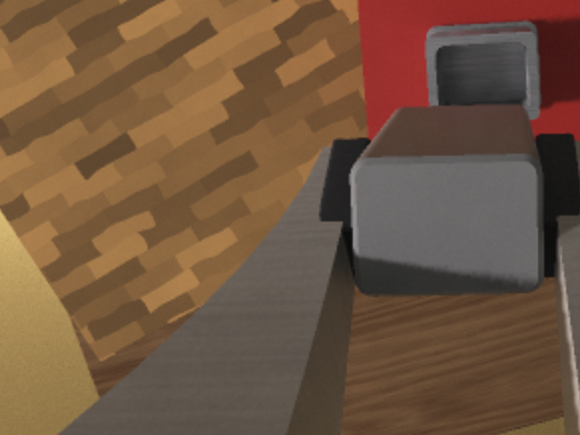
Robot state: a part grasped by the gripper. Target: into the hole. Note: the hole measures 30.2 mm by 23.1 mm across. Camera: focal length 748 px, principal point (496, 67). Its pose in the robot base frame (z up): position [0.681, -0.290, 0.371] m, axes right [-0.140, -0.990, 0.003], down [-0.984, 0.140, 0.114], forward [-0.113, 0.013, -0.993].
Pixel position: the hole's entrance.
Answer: (482, 78)
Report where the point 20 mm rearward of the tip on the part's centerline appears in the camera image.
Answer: (456, 180)
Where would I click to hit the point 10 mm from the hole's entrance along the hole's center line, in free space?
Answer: (482, 82)
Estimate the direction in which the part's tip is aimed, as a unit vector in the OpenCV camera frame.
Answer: [0.00, -0.11, 0.99]
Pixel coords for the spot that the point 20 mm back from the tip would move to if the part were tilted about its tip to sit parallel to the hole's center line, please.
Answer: (456, 180)
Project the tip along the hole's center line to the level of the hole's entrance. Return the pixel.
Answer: (473, 93)
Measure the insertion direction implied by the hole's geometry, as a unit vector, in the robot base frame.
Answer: [0.00, 0.00, -1.00]
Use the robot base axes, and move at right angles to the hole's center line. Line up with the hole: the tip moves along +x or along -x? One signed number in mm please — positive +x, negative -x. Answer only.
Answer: 4.3
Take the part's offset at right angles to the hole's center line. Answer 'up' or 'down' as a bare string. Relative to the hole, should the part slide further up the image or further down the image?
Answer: up
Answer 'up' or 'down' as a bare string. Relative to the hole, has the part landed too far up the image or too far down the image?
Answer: down
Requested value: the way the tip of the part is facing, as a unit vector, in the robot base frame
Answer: [0.00, 0.00, -1.00]
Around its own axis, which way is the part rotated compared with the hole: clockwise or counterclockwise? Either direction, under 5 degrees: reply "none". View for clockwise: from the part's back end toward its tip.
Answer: none
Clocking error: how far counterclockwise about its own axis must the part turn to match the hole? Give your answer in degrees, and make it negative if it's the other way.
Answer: 2
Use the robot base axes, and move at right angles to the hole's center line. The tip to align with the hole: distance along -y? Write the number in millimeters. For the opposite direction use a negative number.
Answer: 3.8
